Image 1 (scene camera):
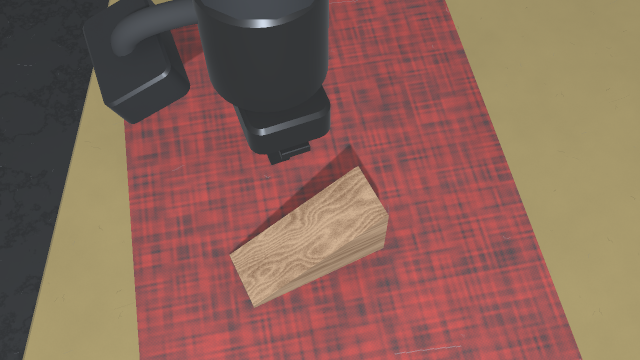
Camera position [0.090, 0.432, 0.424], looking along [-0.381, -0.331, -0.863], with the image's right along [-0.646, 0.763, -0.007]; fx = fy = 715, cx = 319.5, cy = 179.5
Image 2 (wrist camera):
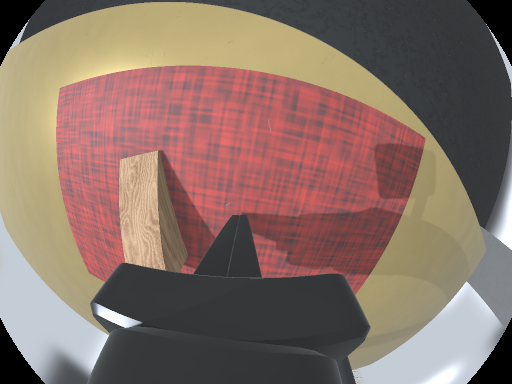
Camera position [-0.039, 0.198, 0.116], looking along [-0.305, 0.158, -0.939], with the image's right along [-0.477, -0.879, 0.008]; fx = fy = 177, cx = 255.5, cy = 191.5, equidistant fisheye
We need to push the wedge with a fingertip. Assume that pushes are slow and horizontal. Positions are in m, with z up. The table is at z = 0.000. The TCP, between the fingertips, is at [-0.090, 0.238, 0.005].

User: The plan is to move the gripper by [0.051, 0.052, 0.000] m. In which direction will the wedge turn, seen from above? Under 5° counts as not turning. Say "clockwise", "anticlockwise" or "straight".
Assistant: anticlockwise
